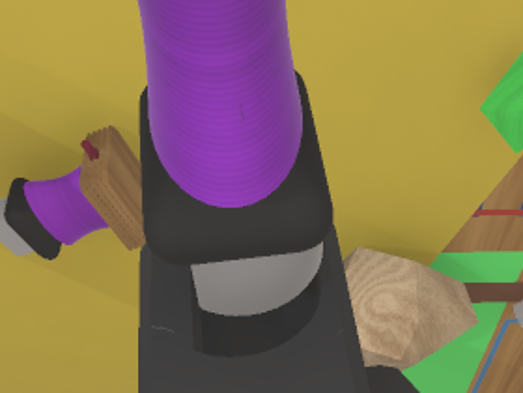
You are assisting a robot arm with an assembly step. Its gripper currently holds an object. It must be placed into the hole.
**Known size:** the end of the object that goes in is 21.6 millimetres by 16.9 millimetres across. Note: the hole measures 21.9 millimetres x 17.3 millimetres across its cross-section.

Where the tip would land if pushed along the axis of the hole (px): (243, 265)
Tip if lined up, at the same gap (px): (236, 282)
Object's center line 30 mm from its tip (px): (215, 29)
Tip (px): (241, 255)

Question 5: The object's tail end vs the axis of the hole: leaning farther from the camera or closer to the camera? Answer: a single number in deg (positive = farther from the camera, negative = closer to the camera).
-4

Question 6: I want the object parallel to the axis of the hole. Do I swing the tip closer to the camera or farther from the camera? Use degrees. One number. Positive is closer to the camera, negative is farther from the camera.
4

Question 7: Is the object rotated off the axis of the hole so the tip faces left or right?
Left
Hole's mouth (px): (238, 292)
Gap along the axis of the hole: 1.8 mm

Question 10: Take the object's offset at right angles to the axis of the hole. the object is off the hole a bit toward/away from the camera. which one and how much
away, 4.8 mm
